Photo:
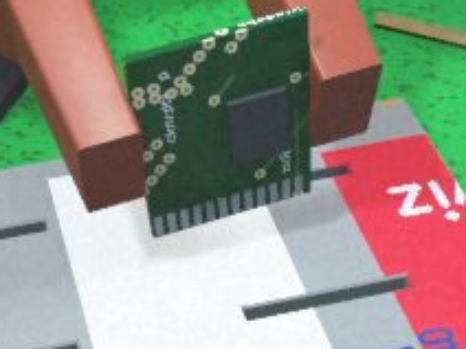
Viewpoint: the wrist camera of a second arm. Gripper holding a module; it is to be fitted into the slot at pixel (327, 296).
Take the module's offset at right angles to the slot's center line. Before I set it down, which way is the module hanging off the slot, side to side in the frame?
Left
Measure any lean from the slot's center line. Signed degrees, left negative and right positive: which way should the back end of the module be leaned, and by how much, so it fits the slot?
+3.9°
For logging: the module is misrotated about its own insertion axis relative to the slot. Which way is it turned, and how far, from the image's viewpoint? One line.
counterclockwise 3.8 degrees
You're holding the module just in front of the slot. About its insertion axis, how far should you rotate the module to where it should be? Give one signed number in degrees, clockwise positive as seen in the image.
+3.8°
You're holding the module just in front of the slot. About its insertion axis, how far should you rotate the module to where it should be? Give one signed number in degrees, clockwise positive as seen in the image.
+3.8°
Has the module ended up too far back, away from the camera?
Yes
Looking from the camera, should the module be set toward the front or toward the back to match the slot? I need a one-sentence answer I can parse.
It should be set toward the front.
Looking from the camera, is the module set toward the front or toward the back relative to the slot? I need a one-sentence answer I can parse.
It is set toward the back.
